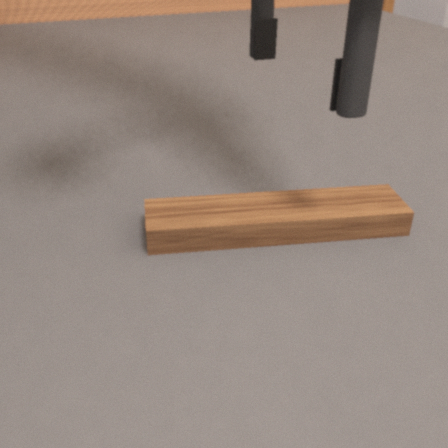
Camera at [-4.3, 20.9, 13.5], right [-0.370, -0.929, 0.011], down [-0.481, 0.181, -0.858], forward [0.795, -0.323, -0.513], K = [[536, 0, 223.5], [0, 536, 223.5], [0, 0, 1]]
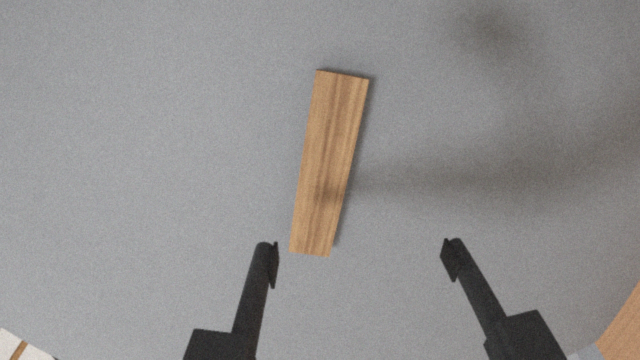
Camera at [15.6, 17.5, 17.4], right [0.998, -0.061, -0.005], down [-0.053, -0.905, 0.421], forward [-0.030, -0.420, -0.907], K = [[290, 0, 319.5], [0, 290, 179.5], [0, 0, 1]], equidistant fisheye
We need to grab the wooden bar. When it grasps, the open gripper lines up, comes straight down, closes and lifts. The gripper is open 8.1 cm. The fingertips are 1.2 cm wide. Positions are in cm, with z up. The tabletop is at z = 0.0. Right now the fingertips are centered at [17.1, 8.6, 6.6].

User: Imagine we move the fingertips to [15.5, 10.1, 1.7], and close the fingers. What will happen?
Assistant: The fingers miss it, and close on air.

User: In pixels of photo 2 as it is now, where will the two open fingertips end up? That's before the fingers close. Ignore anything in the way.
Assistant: [260, 181] and [393, 180]

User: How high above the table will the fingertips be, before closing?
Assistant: 1.7 cm
